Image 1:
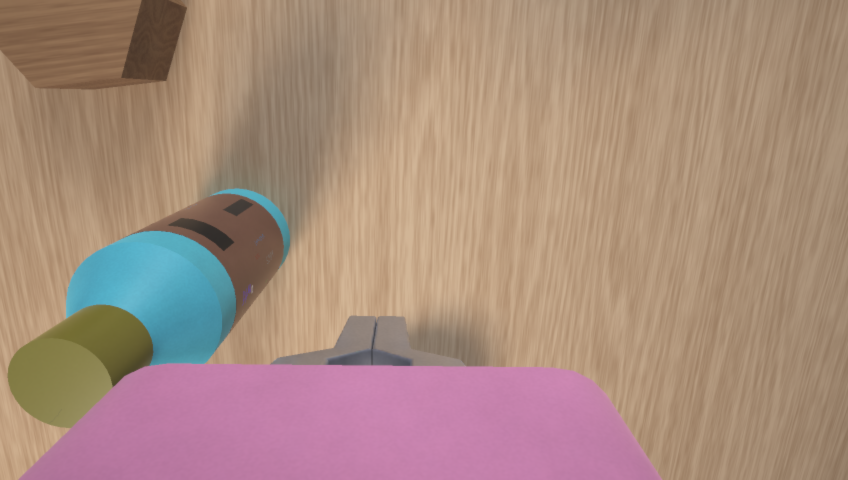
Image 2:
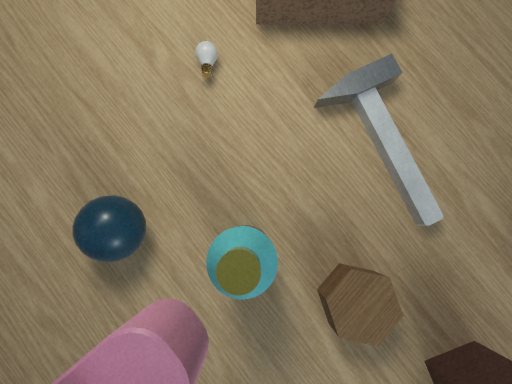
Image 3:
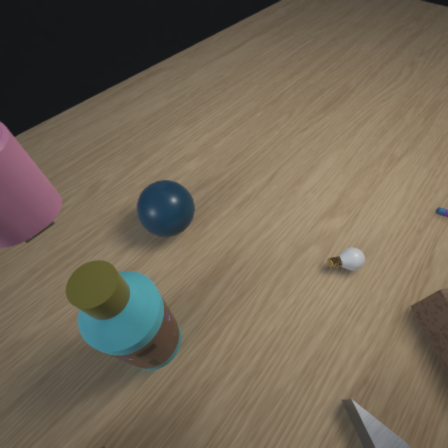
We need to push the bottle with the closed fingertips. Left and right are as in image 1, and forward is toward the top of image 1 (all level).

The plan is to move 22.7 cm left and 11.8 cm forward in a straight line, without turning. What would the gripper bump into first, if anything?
Nothing
